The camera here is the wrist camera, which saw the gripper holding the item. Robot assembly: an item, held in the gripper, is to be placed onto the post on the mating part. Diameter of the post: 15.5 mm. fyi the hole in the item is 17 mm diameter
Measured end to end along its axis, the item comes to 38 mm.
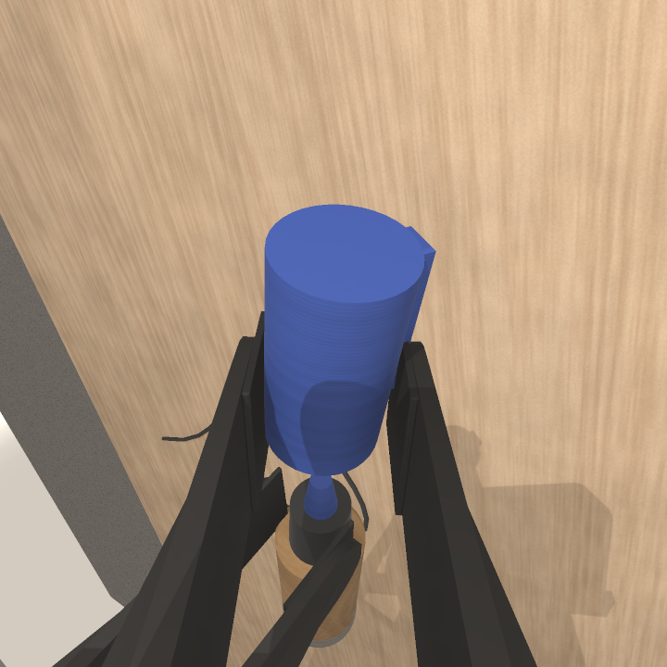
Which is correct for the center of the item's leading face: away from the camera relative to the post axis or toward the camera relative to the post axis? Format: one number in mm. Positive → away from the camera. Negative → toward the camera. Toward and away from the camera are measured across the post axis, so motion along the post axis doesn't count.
-3.8

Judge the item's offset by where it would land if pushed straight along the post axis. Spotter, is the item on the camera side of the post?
Yes
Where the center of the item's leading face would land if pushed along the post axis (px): (320, 495)

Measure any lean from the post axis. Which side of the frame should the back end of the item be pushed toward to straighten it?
Left
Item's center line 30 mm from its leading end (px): (338, 296)
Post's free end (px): (320, 479)
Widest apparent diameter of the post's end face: 22 px
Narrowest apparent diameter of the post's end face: 20 px
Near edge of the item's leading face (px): (321, 476)
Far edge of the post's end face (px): (321, 469)
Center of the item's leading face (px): (321, 425)
